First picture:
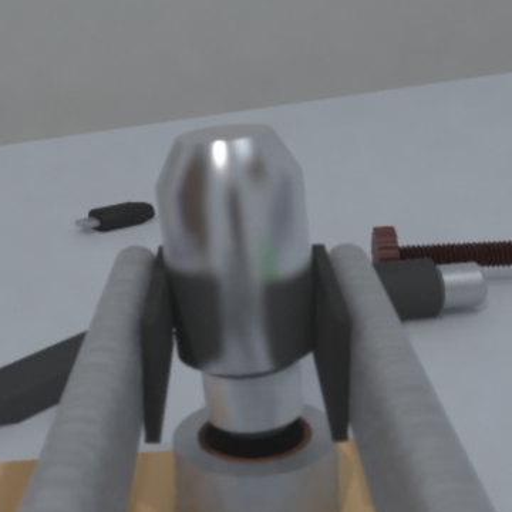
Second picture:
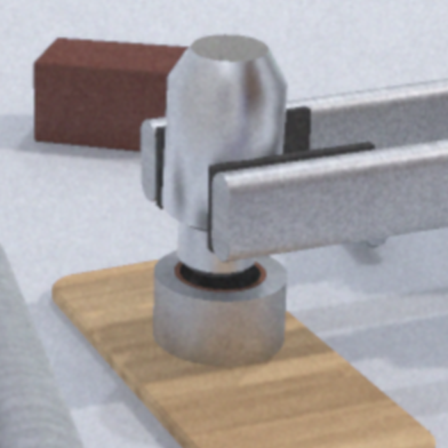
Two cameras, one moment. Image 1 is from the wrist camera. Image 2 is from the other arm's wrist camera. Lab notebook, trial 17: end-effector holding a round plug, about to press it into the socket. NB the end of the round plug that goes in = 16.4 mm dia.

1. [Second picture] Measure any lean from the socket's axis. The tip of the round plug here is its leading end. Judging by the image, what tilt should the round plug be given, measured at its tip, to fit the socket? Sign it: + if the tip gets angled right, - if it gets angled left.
2°
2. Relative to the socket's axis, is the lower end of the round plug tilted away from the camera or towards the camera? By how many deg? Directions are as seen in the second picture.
Away, 3°
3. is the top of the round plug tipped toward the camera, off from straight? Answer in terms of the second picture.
yes
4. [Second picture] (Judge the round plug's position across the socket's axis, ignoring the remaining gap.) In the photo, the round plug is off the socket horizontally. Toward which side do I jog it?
The right side
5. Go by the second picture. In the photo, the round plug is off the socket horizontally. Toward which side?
The left side
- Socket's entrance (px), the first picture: (254, 433)
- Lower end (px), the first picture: (256, 421)
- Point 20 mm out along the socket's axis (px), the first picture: (248, 320)
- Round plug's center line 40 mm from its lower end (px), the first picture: (230, 189)
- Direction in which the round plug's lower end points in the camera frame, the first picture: [0.11, 0.96, 0.24]
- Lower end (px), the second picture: (215, 264)
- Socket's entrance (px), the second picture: (219, 272)
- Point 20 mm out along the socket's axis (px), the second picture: (222, 185)
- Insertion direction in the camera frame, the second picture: [0.07, 0.93, 0.37]
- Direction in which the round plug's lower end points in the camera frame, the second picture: [0.05, 0.91, 0.42]
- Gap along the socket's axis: 1.8 mm
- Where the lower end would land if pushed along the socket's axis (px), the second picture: (215, 271)
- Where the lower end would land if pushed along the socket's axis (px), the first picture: (257, 431)
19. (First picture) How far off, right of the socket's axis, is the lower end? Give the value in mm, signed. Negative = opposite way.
0.5
